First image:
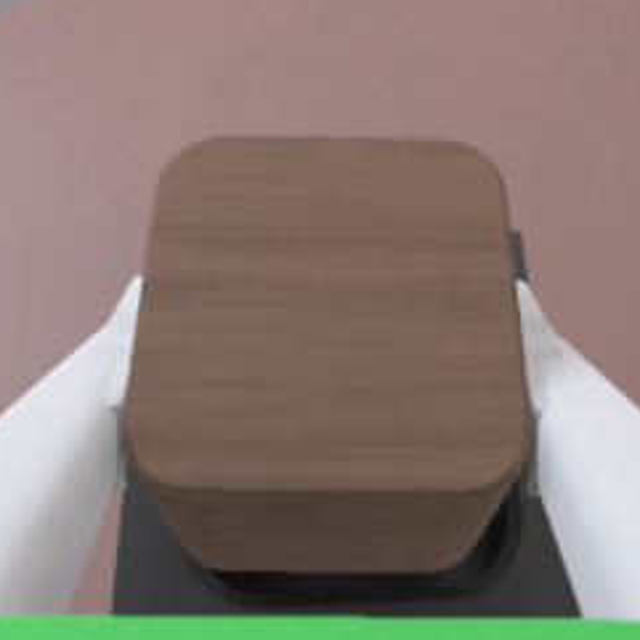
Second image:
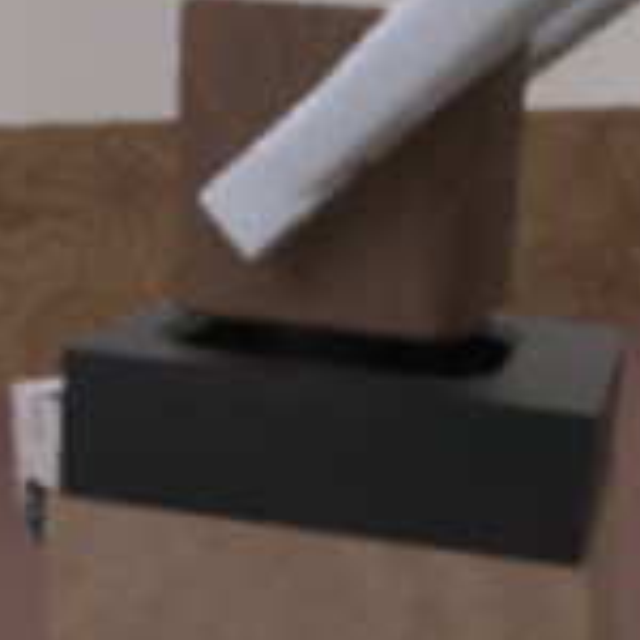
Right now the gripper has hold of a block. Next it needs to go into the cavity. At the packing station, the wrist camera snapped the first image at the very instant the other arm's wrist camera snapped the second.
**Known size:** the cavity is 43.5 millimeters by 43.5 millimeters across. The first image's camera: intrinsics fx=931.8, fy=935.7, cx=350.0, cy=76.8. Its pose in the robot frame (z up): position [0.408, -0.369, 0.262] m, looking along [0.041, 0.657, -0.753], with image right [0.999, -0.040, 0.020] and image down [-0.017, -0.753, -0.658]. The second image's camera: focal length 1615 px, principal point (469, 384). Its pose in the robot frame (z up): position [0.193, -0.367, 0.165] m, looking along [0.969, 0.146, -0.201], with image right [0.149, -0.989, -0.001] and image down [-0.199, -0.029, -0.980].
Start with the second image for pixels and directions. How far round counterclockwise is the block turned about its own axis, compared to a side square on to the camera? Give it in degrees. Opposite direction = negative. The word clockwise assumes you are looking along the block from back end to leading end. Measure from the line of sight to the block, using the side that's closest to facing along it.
-15
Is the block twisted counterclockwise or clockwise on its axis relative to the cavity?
Clockwise
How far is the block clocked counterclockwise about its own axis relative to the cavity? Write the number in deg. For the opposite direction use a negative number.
-2
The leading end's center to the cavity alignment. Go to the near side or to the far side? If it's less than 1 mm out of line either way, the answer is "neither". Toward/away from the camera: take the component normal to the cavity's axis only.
Far side
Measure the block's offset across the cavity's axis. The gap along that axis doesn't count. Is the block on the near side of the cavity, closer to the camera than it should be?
Yes
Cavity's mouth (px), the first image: (349, 419)
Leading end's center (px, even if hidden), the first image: (330, 410)
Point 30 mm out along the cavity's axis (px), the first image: (355, 348)
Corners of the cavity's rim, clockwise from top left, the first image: (207, 282), (479, 275), (518, 581), (190, 594)
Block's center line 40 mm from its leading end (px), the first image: (329, 294)
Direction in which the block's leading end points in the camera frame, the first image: [-0.02, 0.60, 0.80]
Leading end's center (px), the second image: (347, 304)
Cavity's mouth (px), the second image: (350, 331)
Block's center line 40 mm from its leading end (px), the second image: (365, 9)
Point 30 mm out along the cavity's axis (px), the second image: (367, 117)
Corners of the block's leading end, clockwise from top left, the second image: (160, 311), (256, 270), (510, 297), (458, 345)
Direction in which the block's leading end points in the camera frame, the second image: [-0.08, 0.97, 0.22]
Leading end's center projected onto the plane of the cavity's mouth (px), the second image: (345, 335)
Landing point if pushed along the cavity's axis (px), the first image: (329, 419)
